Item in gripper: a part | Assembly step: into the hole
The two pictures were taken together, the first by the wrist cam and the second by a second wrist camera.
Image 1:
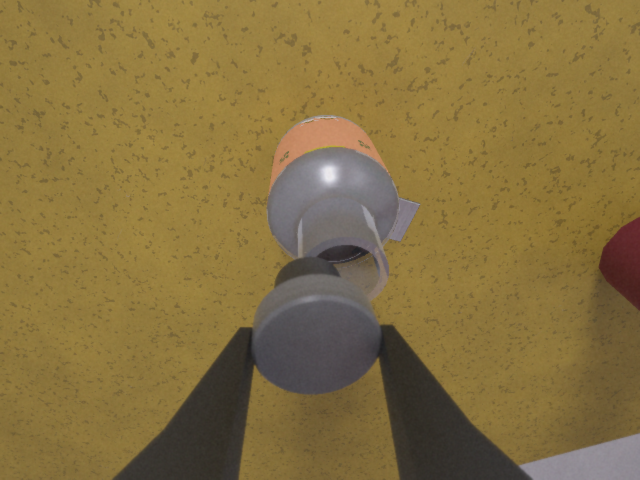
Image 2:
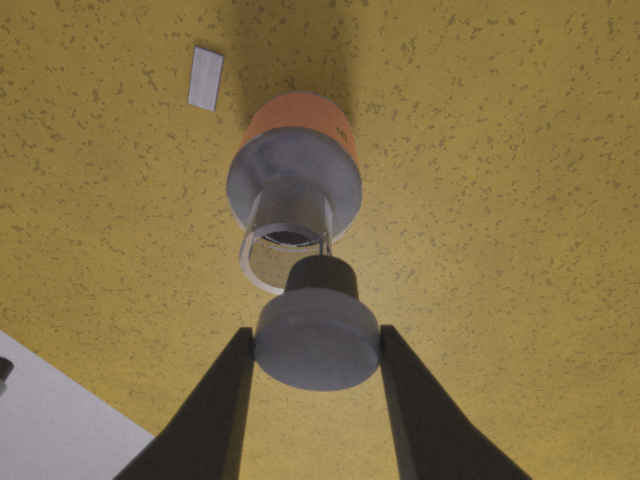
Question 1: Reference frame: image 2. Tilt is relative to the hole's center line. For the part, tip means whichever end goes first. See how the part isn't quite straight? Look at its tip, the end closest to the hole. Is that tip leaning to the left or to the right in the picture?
Right

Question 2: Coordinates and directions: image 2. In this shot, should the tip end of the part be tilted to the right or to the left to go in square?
It should be tilted to the left.

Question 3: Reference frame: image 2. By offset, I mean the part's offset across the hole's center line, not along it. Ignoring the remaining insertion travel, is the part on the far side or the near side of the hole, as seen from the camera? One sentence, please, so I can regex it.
It is on the far side.

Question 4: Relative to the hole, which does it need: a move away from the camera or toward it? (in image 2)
toward

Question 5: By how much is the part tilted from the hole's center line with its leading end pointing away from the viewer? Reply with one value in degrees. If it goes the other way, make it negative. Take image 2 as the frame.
-4.4

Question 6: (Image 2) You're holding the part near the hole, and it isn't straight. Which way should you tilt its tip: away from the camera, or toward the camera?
away
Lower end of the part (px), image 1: (308, 285)
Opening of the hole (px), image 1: (343, 275)
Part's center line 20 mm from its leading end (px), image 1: (313, 323)
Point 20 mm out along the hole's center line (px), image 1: (350, 312)
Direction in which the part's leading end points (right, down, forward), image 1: [-0.10, -0.46, 0.88]
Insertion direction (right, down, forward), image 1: [-0.03, -0.53, 0.85]
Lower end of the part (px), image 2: (322, 279)
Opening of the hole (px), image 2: (285, 261)
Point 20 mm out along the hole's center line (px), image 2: (280, 301)
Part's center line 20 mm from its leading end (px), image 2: (318, 327)
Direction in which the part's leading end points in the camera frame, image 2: [0.09, -0.64, 0.76]
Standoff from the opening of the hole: 7 mm
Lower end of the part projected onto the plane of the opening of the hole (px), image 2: (322, 265)
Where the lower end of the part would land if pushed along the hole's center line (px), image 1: (307, 272)

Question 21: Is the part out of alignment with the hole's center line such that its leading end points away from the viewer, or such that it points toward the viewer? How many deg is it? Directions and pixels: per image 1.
3.8° away

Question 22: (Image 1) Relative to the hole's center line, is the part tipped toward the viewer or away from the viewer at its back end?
Toward
